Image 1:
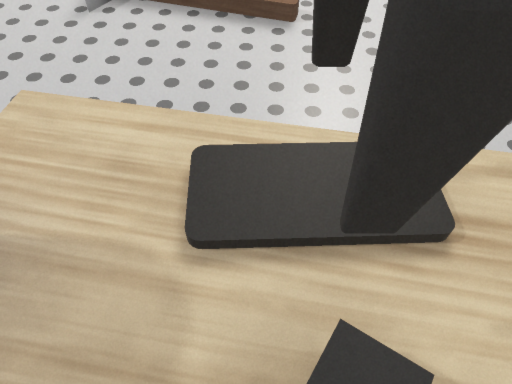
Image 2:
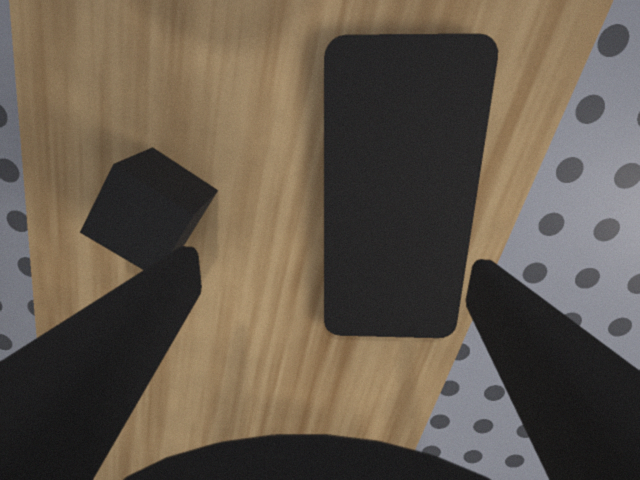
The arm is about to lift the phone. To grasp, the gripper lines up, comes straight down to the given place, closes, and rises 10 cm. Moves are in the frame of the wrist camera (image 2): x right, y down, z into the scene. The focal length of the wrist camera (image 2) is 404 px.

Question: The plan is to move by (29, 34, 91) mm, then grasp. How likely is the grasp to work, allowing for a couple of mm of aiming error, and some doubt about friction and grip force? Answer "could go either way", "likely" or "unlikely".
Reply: likely

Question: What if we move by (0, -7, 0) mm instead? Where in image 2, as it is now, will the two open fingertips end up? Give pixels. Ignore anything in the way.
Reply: (200, 245) and (468, 257)

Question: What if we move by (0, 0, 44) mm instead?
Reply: (232, 262) and (428, 271)
